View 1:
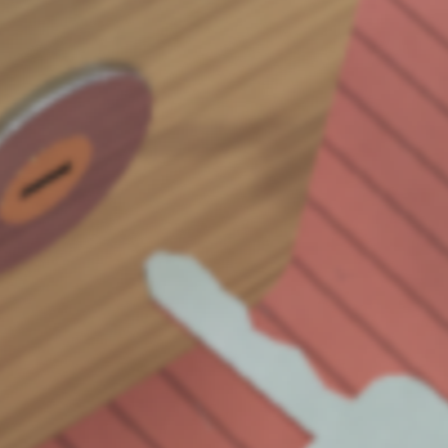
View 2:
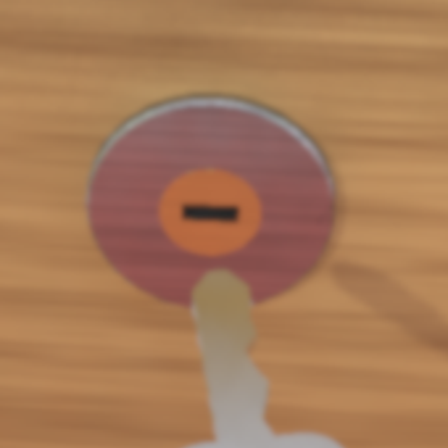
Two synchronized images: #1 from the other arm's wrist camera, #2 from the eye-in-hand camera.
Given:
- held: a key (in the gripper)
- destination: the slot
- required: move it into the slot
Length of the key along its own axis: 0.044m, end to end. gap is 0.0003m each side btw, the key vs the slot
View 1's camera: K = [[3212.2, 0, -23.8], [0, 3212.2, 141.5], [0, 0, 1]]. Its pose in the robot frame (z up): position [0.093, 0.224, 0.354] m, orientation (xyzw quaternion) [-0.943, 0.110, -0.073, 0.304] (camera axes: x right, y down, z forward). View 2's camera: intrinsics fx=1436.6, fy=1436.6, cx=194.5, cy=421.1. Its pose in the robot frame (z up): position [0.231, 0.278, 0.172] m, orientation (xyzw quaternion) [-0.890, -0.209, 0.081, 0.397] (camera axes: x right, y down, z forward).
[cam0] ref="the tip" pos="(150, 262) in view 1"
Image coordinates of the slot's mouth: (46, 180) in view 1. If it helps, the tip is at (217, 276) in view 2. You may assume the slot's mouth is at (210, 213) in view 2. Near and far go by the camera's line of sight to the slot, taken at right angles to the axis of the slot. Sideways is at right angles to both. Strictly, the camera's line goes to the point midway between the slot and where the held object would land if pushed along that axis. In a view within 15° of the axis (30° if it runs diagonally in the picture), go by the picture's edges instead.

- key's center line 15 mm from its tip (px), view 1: (256, 353)
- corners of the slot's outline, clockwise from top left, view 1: (21, 188), (72, 158), (70, 171), (19, 201)
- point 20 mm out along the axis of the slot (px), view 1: (163, 307)
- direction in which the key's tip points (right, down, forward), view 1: [-0.73, -0.63, 0.28]
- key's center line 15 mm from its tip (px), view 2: (235, 371)
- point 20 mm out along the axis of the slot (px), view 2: (202, 313)
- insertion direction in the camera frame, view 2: [0.05, -0.67, 0.74]
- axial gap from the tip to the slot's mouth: 16 mm
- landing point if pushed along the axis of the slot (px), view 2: (222, 199)
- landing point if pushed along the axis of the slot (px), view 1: (57, 163)
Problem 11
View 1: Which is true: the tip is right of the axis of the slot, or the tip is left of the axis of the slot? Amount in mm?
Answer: 2 mm right
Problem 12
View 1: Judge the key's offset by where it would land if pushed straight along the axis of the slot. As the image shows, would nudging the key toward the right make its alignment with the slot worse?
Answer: Yes
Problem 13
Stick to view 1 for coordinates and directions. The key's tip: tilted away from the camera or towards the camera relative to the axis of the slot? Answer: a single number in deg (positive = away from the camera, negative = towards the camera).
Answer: -9
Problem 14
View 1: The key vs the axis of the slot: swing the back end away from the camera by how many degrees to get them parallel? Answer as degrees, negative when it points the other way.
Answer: -9
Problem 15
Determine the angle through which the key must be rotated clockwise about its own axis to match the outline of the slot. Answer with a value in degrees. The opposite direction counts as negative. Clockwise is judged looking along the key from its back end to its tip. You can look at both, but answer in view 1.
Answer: +3
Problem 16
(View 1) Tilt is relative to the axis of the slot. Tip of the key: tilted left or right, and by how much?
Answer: Left by 6°
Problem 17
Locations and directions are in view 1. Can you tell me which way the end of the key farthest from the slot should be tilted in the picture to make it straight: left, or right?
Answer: Left
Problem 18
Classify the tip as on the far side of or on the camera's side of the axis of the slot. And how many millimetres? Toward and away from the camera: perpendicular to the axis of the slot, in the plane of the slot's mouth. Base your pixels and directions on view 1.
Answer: 1 mm to the camera's side
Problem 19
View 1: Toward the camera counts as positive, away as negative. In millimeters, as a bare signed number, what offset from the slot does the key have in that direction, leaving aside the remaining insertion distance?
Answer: 1
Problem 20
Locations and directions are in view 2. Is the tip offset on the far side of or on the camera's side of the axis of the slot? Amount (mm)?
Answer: 2 mm to the camera's side
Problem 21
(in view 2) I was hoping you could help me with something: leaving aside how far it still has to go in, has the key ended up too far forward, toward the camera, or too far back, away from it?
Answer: forward
